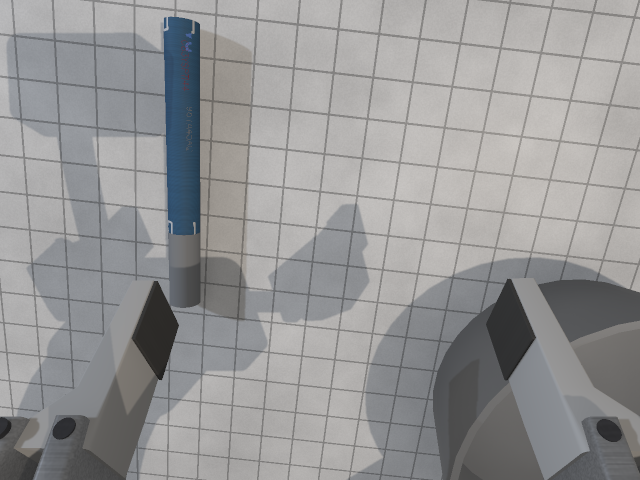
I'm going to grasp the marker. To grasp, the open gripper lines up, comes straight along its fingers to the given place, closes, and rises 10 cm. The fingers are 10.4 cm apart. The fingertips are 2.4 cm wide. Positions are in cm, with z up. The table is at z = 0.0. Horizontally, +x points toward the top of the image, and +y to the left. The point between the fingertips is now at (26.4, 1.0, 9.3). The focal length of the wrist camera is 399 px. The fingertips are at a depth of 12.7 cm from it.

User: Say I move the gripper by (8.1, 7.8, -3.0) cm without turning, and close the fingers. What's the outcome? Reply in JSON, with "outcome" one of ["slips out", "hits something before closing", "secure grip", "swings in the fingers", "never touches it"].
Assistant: {"outcome": "never touches it"}

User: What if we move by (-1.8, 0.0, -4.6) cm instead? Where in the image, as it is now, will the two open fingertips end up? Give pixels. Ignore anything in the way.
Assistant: (214, 298) and (449, 297)

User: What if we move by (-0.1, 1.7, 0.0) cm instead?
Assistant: (117, 307) and (441, 306)

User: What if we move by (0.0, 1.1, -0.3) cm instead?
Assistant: (141, 299) and (458, 298)

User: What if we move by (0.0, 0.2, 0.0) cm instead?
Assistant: (162, 303) and (488, 302)

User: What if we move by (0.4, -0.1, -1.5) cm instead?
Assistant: (187, 275) and (482, 273)

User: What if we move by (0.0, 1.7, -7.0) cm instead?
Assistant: (190, 245) and (402, 243)

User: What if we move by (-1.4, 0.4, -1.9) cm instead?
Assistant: (182, 316) and (460, 316)

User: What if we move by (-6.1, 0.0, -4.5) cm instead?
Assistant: (219, 385) and (441, 385)
